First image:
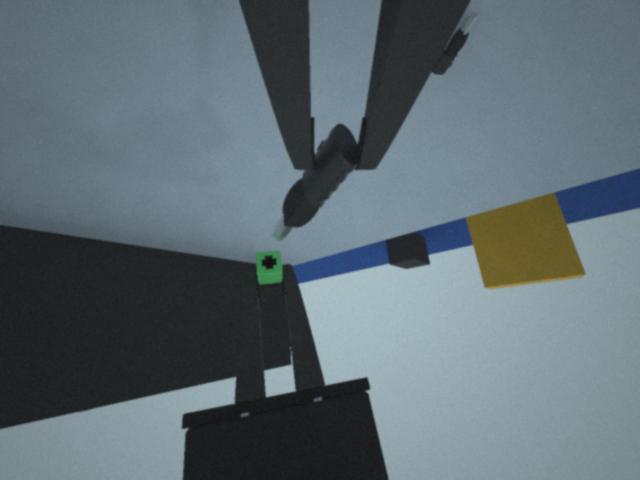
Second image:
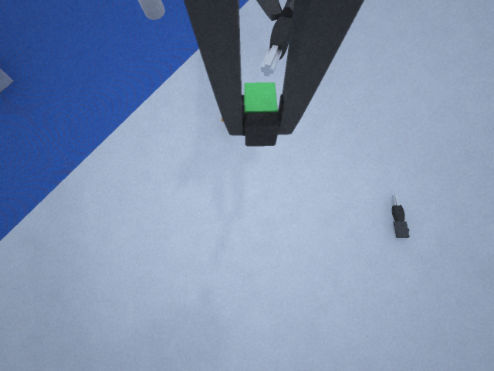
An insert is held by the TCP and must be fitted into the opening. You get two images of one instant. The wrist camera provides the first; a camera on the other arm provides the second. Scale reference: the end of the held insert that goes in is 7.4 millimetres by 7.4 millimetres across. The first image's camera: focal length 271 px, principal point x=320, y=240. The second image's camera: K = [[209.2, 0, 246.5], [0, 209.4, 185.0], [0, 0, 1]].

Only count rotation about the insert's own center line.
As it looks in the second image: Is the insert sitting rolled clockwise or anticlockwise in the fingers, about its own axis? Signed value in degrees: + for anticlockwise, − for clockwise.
-9
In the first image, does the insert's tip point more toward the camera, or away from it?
away
